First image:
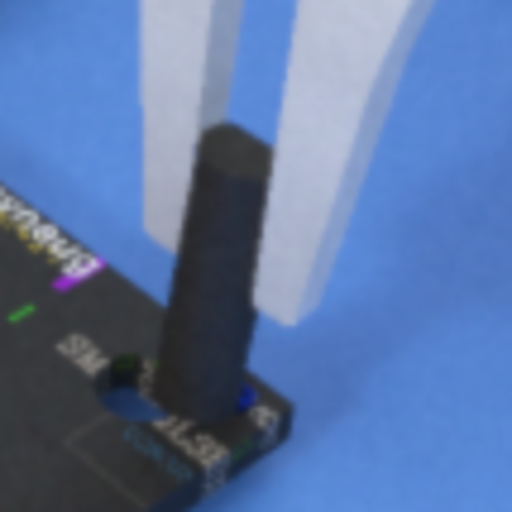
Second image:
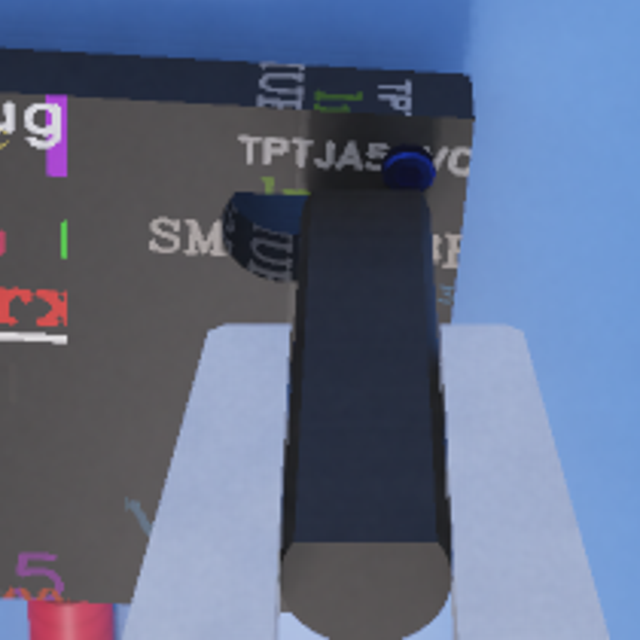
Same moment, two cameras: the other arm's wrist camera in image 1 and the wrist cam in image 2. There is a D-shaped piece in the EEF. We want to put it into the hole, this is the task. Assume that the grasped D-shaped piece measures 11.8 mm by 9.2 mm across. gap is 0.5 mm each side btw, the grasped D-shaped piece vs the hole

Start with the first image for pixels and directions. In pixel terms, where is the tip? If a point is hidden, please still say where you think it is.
[195, 393]
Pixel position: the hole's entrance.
[141, 386]
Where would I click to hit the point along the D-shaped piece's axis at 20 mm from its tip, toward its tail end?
[219, 276]
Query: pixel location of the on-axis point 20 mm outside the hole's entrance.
[154, 276]
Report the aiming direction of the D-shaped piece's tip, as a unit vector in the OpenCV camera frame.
[-0.15, 0.78, 0.61]
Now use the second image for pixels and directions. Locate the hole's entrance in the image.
[290, 228]
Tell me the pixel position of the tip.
[365, 222]
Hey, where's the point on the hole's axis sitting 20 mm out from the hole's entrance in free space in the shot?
[280, 396]
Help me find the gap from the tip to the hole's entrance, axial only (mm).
2.1
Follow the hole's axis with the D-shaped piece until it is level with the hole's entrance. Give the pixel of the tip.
[365, 206]
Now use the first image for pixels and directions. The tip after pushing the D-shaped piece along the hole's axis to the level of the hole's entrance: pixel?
[193, 404]
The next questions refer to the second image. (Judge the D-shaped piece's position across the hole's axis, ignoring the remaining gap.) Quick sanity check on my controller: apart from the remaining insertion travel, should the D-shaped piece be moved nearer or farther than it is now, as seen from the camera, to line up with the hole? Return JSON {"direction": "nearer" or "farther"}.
{"direction": "farther"}
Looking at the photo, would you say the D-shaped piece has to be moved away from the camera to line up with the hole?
Yes
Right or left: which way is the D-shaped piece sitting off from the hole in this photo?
right
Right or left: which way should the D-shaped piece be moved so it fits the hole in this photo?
left
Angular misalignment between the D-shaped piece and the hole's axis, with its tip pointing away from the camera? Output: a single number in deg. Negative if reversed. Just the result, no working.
+5
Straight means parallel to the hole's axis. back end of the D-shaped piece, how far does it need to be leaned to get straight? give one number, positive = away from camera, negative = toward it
+5°
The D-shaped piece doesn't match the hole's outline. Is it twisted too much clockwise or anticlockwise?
anticlockwise
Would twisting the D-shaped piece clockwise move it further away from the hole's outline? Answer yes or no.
No
